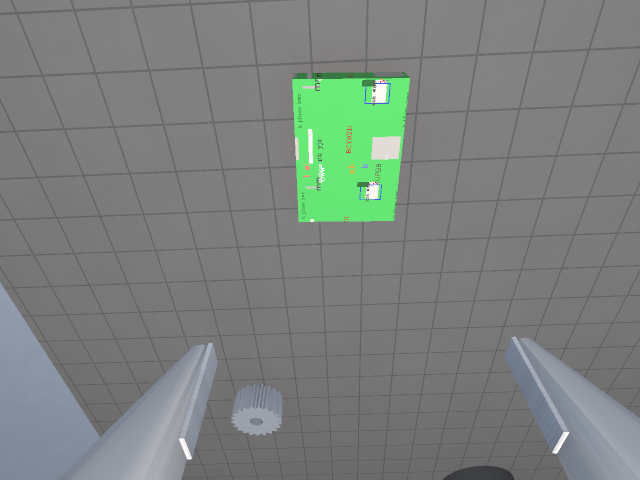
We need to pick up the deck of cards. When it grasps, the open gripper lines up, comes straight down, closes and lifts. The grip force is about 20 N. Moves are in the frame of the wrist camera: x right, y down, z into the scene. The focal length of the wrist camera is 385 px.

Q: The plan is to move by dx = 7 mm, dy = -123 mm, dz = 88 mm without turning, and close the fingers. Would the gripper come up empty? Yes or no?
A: Yes
